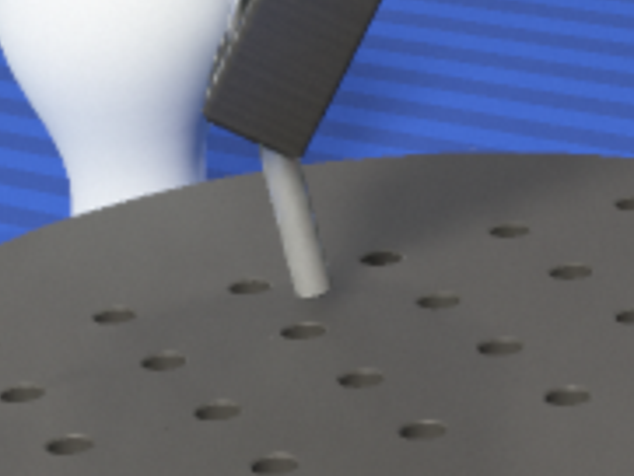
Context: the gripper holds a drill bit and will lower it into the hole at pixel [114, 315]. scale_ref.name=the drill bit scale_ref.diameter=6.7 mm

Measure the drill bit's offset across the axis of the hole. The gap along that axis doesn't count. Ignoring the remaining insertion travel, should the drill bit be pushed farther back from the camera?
Yes.

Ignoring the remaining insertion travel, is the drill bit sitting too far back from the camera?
No.

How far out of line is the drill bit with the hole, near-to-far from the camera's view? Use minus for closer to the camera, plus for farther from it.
-3.3 mm

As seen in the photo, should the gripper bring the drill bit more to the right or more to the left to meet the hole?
It should bring it more to the left.

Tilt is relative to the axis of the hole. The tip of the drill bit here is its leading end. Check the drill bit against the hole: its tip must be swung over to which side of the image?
Left

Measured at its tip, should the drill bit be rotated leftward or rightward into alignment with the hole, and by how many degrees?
Leftward, 9°

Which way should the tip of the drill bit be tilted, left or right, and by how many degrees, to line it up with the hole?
Left, 9 degrees
